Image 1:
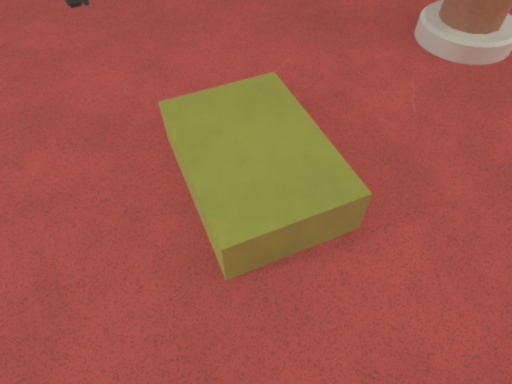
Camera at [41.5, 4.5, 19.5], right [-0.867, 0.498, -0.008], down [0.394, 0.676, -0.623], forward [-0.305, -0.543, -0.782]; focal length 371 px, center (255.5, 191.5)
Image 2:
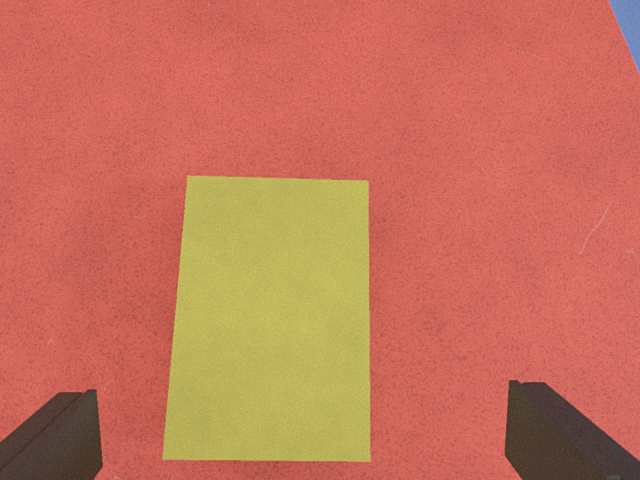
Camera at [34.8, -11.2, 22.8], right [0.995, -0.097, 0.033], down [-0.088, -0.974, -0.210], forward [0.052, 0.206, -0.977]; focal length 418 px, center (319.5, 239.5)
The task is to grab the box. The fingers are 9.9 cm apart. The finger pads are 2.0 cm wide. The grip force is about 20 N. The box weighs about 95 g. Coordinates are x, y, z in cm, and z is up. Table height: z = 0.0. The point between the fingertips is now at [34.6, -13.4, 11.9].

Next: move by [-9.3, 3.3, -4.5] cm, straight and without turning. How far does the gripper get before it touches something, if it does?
All the way
